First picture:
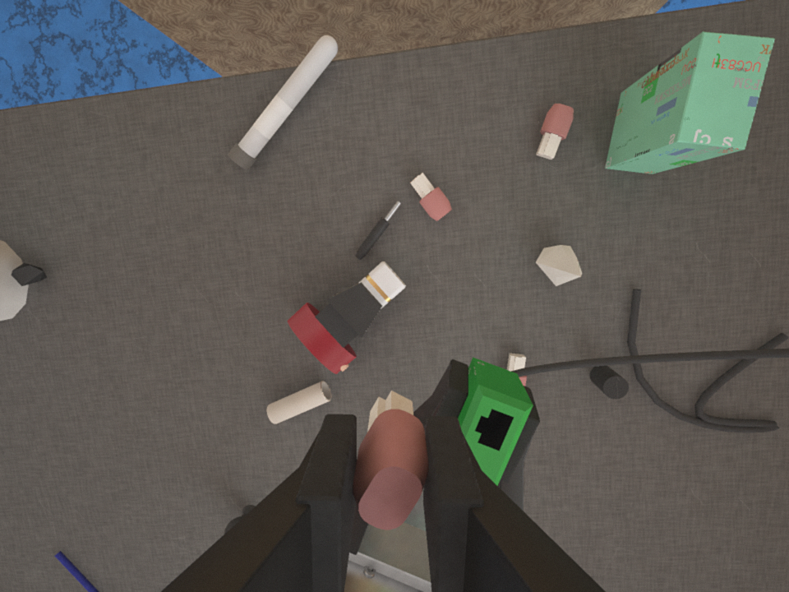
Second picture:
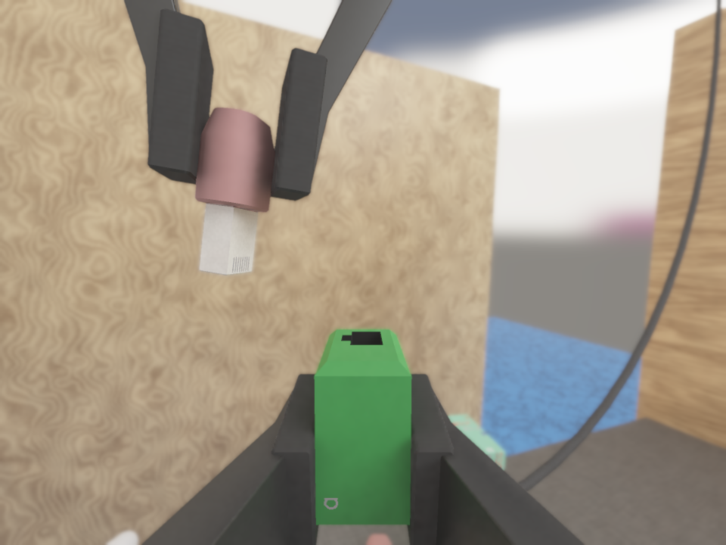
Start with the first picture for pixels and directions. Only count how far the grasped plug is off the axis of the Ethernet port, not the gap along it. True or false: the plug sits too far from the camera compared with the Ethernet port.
False
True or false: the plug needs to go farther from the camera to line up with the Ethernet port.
True
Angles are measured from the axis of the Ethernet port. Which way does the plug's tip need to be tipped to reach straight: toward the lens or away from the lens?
Away from the lens, by 3.0°.
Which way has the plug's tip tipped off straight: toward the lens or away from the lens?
Toward the lens, by 3.0°.
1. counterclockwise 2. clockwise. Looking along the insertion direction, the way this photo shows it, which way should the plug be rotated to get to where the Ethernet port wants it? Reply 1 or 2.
1
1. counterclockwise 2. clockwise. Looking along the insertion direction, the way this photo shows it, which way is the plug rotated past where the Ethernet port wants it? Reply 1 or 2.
2
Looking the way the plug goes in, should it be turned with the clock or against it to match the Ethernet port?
Against it
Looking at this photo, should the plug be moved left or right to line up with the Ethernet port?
It should be moved right.
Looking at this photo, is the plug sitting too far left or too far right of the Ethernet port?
It's sitting too far left.
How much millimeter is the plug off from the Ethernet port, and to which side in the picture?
30.4 mm to the left
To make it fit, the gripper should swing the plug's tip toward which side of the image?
Right
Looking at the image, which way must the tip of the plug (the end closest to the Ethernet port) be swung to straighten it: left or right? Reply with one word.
right
